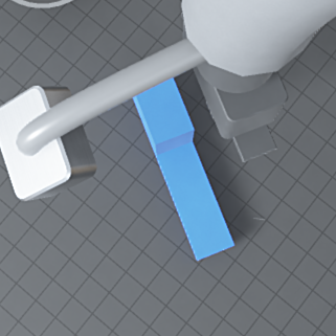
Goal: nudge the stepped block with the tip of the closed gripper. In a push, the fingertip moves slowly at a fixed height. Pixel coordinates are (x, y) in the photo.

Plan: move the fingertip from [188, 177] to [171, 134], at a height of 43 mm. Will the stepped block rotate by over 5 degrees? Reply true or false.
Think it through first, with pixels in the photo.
In the photo, it goes mostly up.
The center of mass is at [169, 134].
The push's line passes through the center of mass.
Pushing up, through the center of mass, slides it with almost no turn.
Answer: false
